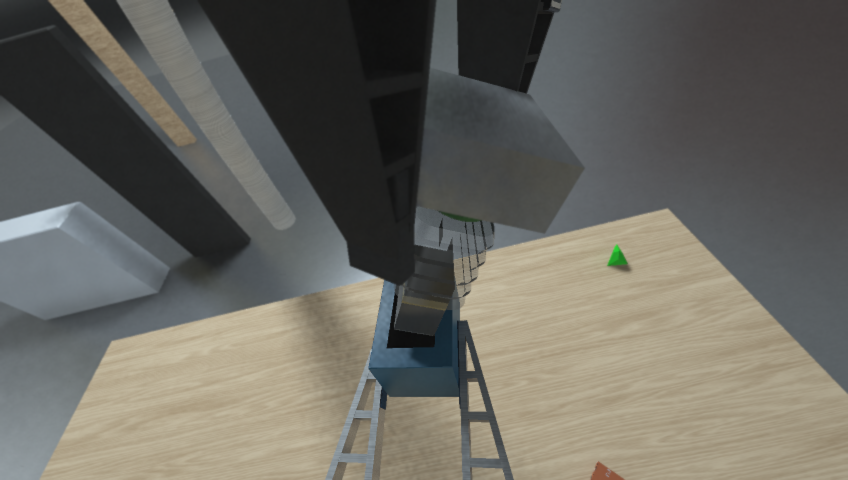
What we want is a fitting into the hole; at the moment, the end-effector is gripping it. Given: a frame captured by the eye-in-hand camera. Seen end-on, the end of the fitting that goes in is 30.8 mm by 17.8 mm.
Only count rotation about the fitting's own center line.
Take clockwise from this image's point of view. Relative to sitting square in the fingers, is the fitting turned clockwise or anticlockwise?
anticlockwise
